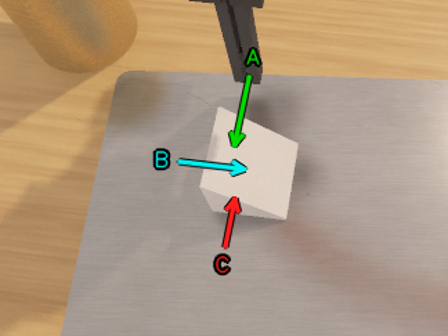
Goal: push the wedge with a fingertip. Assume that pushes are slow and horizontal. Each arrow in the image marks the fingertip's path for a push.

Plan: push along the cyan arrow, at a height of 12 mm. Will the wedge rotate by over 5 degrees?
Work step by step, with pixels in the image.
The push goes from [179, 161] to [244, 169].
In the image, it goes mostly right.
The center of mass is at [243, 167].
The push's line passes through the center of mass.
Pushing right, through the center of mass, slides it with almost no turn.
Answer: No
